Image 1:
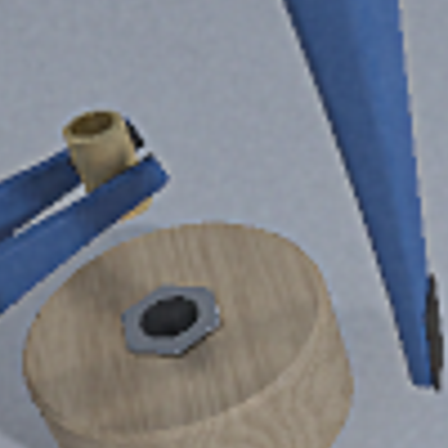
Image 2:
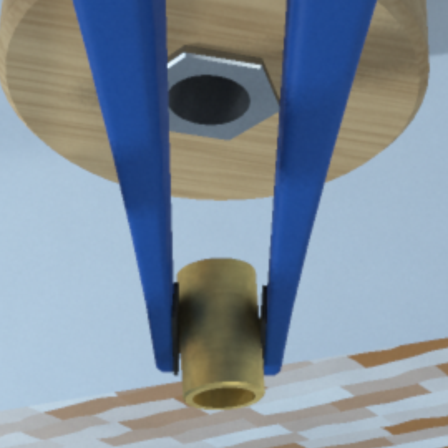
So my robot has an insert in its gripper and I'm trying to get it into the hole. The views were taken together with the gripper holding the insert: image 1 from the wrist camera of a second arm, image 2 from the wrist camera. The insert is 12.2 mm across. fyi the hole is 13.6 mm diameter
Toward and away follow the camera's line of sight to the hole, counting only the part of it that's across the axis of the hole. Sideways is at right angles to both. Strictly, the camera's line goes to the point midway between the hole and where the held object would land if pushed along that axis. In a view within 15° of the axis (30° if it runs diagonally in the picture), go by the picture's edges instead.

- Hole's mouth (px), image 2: (208, 100)
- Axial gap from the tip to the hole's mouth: 31.4 mm
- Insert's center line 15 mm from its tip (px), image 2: (222, 367)
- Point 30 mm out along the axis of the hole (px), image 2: (201, 265)

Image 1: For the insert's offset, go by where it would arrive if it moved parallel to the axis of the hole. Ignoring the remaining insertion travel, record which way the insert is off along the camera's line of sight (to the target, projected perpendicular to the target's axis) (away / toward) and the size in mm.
Away, 2.3 mm

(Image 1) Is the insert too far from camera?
Yes
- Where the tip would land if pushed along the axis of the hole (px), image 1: (168, 310)
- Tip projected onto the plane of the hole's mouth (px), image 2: (222, 103)

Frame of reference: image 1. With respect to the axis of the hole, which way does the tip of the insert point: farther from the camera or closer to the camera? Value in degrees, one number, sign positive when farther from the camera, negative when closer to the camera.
-5

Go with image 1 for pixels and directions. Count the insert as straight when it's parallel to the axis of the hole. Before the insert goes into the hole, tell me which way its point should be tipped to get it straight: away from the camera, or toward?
Away
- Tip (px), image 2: (216, 275)

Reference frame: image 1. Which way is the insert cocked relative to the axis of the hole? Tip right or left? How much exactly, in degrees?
Left, 2°

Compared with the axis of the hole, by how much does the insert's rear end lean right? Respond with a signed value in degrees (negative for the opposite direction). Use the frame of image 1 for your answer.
+2
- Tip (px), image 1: (123, 205)
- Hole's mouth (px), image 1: (169, 317)

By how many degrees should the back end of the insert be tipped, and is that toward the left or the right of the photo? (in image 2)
5°, toward the left.
